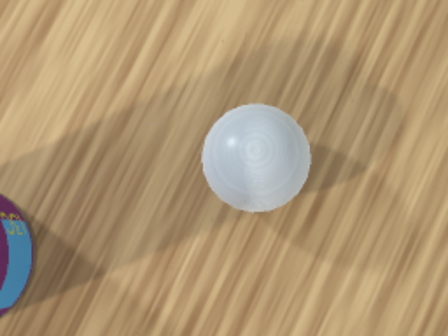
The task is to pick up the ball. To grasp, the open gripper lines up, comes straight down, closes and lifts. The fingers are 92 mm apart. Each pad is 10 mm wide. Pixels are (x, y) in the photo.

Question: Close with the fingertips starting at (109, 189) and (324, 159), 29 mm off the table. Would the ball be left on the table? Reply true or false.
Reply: false
